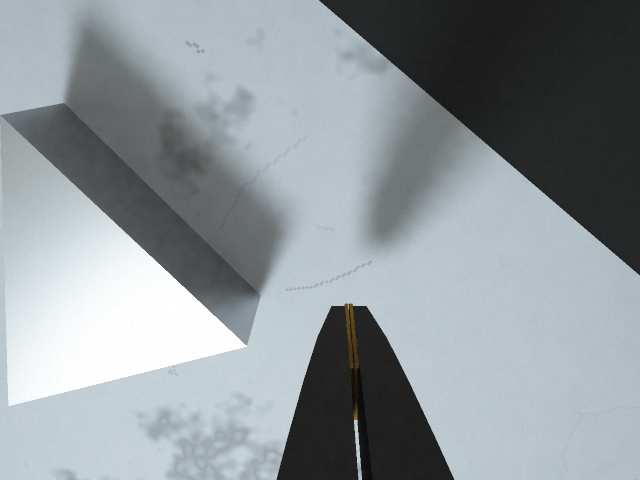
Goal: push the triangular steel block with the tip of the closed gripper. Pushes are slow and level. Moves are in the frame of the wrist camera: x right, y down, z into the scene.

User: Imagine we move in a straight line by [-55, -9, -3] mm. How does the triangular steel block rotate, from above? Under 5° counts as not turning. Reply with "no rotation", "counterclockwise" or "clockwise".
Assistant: clockwise
